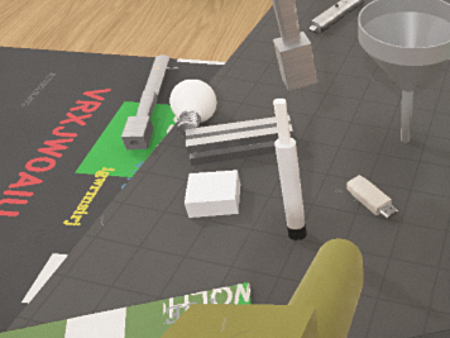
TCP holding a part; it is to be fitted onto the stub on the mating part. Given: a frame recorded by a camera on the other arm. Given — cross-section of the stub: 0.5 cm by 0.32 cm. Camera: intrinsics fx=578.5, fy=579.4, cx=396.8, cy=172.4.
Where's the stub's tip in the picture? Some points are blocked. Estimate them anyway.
(279, 101)
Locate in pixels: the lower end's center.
(300, 80)
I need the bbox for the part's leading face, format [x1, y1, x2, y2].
[281, 70, 318, 91]
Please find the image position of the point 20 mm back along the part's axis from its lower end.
(291, 37)
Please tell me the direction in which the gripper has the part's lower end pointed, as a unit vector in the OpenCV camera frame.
[0.06, 0.73, 0.68]
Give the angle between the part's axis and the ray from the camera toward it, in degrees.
57
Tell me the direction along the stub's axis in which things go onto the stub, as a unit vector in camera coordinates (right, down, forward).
[-0.03, 0.72, 0.69]
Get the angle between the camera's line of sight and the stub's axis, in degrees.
54
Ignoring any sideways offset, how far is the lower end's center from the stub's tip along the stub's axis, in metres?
0.0078 m
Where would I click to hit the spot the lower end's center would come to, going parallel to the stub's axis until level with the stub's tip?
(301, 96)
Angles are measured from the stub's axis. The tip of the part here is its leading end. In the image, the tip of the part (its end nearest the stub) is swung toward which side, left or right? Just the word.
right
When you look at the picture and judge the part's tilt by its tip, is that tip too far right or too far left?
The tip is too far right.
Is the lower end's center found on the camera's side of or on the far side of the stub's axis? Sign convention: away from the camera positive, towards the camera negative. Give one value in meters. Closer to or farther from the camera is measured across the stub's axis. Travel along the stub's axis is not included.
0.0021
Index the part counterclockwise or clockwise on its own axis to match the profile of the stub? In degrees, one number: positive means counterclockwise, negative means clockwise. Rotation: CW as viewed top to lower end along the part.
-21
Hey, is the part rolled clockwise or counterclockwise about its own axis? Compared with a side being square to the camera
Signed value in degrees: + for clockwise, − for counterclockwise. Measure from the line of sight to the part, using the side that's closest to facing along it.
-11
